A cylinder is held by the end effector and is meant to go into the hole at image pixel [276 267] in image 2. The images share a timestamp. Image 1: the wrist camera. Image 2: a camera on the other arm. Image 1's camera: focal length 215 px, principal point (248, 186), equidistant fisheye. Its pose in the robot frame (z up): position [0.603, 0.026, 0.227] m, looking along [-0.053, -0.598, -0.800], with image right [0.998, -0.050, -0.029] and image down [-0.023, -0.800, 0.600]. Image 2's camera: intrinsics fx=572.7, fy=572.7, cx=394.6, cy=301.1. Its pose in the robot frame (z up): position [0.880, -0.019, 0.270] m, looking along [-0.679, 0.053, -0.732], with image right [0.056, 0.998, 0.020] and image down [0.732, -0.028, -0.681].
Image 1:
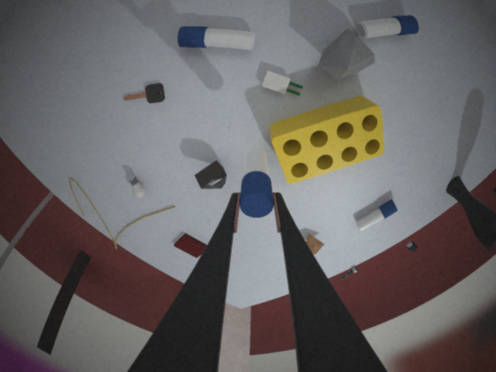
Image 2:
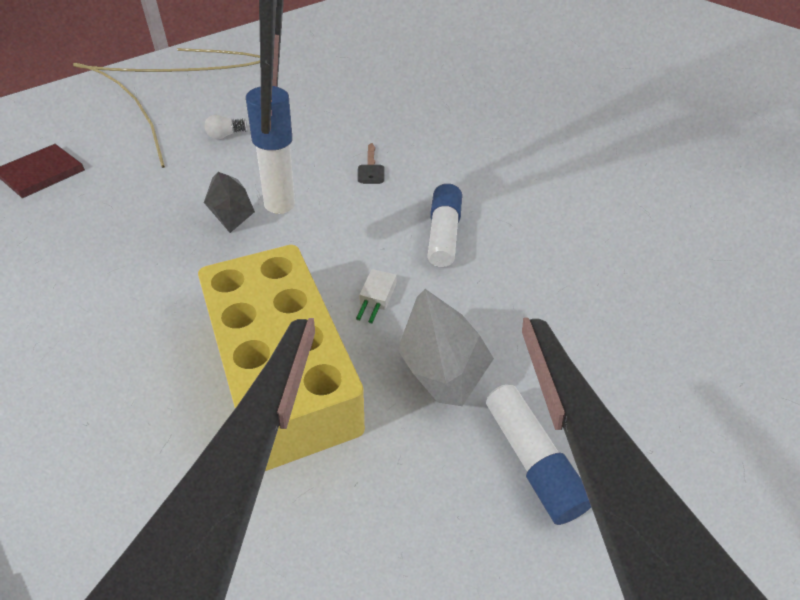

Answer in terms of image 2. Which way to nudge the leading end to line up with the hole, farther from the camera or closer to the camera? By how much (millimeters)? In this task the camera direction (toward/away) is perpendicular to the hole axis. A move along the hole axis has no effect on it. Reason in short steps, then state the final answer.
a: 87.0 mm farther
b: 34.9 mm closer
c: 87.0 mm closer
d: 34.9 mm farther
Image 2: leading end at (280, 206), hole at (276, 267)
Image 1: leading end at (255, 155), hole at (292, 147)
Let g be the gap along the axis, d the offset away from image 2's camera, and s the offset to the right in image 2
s ≈ 7.9 mm
In image 2 it looks 36.0 mm out along the axis: 0.73 g + 0.68 d - 0.01 s = 36.0
In image 1 it looks -33.4 mm across the axis (right is positive): -0.99 d + 0.15 s = -33.4
Solving: g = 16.9 mm, d = 34.9 mm
So: b
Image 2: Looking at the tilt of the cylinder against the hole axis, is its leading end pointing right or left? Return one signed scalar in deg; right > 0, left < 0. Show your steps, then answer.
Leading end at (280, 206)
50 mm back along its center line: (271, 131)
If it were straight, that would be at (268, 131)
The difference has a component of 3.2 px right
At about 1.89 px/mm, that's 3.2 / 1.89 = 1.7 mm
Its rear end leans asin(1.7 / 50) = 2° that way, so its leading end points left
So: -2
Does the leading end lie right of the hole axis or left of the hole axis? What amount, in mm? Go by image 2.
right, 7.9 mm
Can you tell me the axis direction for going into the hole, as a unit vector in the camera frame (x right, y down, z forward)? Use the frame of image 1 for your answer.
[0.03, -0.60, 0.80]
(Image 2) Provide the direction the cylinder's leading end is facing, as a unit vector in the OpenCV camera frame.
[-0.06, 0.68, 0.73]
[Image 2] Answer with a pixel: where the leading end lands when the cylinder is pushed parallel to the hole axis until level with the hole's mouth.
(283, 227)
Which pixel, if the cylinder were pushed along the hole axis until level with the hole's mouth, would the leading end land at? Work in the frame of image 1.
(255, 147)
